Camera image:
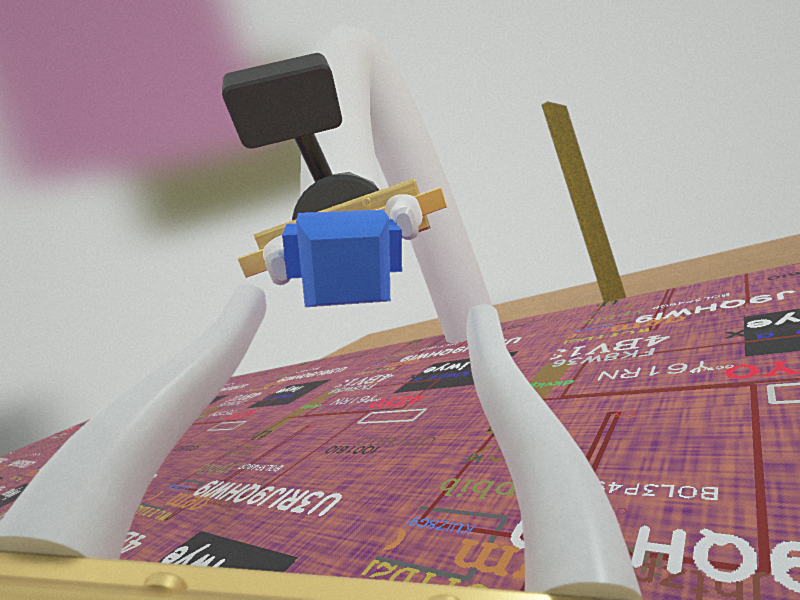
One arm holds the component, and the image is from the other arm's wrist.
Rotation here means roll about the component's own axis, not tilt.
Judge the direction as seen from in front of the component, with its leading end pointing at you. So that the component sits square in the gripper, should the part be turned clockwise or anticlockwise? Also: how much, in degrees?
17 degrees anticlockwise
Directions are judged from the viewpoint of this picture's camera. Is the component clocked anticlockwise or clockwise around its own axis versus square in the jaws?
Clockwise
